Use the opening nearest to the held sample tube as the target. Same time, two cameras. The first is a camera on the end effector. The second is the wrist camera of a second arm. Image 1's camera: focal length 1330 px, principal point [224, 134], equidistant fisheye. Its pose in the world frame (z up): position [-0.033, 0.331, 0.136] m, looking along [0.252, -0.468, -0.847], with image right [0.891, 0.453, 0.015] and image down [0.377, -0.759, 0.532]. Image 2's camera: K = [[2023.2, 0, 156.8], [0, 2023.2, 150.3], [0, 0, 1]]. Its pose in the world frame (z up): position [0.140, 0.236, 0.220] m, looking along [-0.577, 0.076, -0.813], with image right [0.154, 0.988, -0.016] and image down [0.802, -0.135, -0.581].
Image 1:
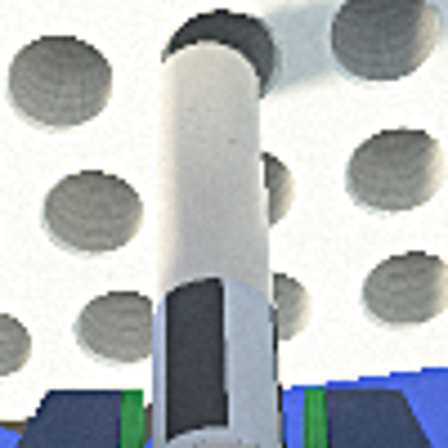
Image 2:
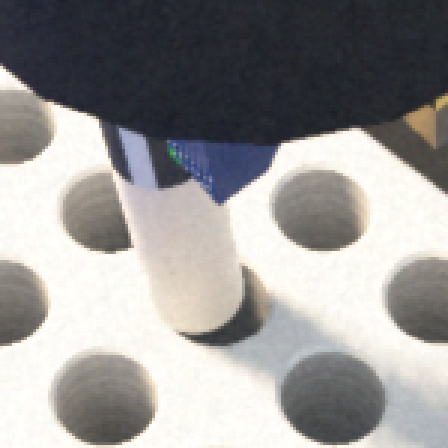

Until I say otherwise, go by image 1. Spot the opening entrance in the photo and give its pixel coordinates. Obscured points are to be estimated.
[221, 60]
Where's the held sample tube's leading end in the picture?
[206, 79]
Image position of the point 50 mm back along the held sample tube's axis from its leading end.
[217, 401]
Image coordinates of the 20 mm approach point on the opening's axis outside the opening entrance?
[224, 148]
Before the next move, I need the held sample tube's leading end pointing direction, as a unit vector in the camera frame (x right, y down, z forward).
[-0.03, -0.65, 0.76]
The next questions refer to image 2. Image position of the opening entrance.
[218, 298]
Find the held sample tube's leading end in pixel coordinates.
[197, 292]
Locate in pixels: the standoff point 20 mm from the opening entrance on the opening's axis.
[219, 213]
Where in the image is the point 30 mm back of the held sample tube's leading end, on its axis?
[170, 182]
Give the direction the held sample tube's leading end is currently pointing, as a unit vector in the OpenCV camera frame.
[0.12, 0.50, 0.86]
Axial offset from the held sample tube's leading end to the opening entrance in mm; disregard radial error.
1 mm
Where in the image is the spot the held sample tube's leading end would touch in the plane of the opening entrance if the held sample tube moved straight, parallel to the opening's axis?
[197, 296]
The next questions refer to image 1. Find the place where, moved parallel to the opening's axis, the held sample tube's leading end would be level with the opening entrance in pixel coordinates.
[206, 75]
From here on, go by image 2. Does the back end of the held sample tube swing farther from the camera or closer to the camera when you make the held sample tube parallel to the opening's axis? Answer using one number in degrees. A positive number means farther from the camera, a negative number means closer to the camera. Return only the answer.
6
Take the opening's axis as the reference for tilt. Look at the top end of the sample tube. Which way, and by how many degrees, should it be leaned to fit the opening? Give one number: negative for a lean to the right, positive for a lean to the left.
-6°
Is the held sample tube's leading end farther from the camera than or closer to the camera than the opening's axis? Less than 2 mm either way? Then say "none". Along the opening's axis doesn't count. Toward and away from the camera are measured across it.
none
